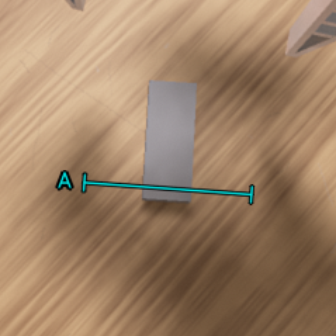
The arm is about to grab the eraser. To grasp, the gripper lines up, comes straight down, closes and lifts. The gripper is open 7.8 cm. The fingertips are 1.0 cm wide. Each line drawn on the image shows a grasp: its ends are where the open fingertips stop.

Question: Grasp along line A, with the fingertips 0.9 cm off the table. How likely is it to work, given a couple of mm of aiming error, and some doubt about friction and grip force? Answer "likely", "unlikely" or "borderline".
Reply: likely
